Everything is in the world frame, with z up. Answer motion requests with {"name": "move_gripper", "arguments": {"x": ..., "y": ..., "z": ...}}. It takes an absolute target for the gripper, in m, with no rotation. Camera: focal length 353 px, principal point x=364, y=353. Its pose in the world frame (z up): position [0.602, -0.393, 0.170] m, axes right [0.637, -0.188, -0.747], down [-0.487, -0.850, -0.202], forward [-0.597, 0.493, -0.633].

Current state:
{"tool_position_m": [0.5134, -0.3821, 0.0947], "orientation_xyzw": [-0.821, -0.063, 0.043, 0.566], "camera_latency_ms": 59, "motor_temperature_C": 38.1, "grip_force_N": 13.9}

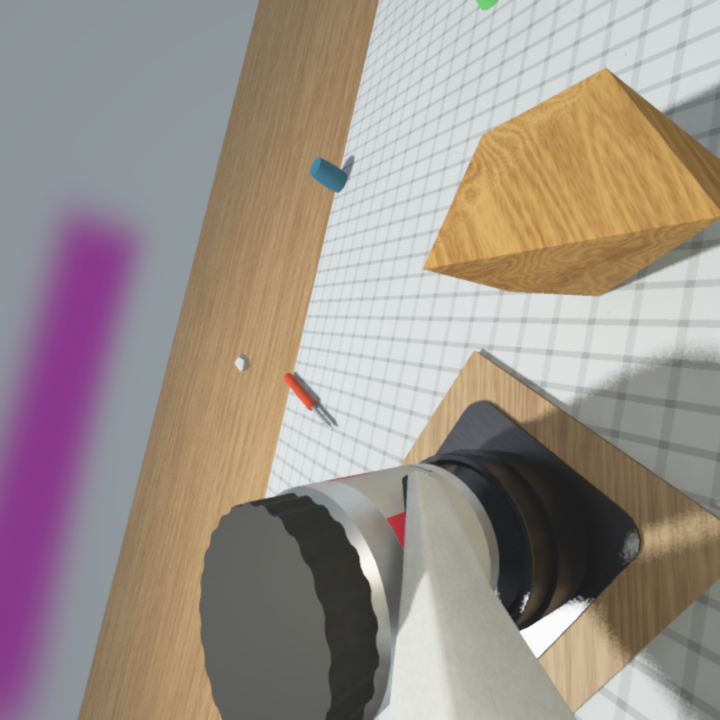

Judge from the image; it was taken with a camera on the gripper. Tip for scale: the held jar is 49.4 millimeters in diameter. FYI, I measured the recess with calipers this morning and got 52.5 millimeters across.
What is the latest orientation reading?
[-0.821, -0.063, 0.043, 0.566]
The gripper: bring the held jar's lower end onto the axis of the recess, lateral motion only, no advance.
{"name": "move_gripper", "arguments": {"x": 0.5110, "y": -0.3838, "z": 0.0947}}
